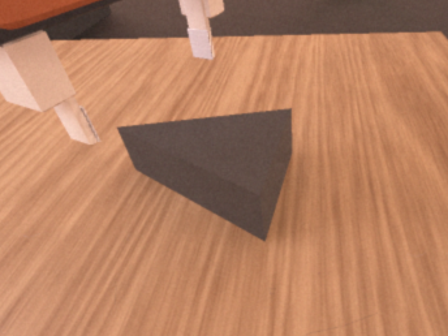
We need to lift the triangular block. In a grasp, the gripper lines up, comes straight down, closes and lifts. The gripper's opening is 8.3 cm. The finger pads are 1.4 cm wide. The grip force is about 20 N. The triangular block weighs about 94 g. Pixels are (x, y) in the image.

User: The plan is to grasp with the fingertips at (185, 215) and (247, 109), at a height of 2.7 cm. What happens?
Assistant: It's held firmly, and lifts cleanly.
